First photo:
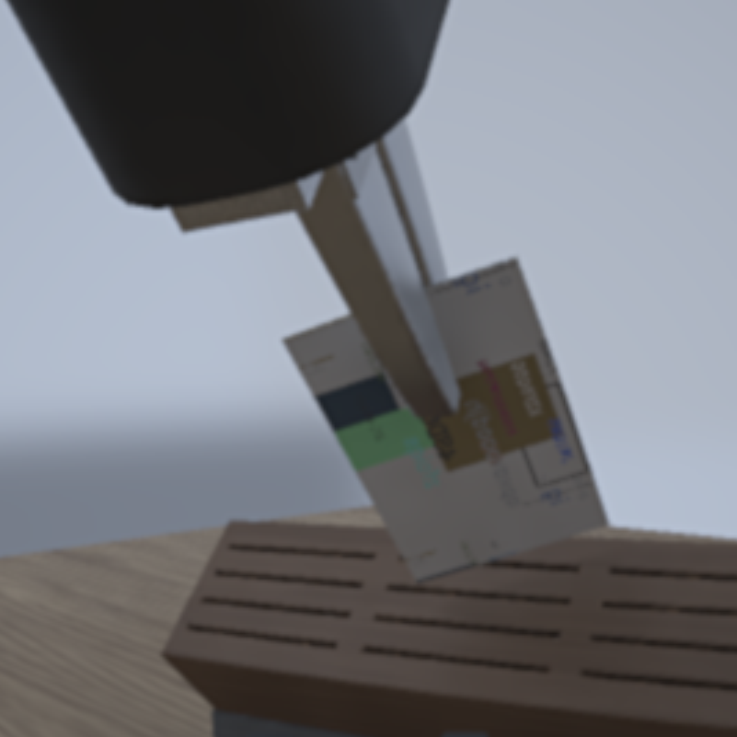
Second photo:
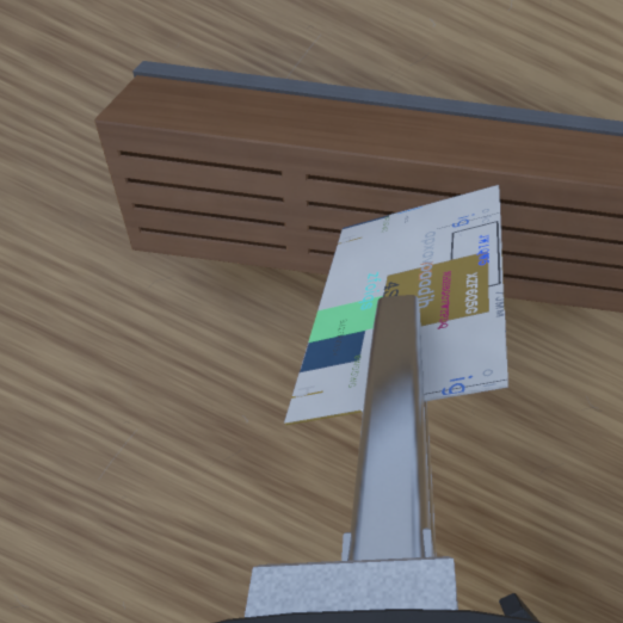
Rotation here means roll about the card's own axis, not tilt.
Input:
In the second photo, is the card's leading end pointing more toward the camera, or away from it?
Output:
away
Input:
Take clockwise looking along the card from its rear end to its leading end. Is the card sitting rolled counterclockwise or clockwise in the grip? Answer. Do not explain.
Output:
counterclockwise
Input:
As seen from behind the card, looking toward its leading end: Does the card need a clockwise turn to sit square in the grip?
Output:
yes
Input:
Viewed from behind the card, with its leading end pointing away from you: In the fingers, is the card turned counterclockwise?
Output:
yes
